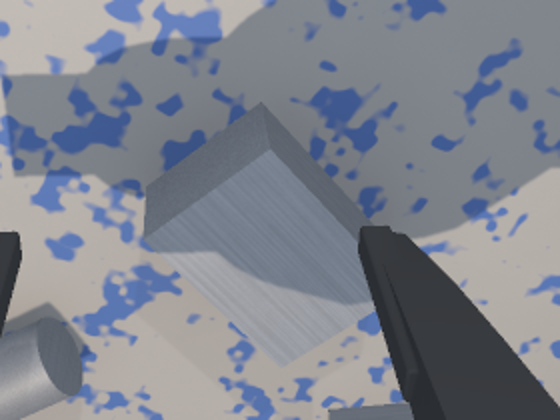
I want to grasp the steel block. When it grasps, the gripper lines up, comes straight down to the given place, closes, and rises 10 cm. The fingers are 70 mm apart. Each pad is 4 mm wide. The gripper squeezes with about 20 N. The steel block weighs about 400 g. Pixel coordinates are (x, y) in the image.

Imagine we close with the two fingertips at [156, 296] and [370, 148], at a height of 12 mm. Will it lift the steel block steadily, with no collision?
Yes.
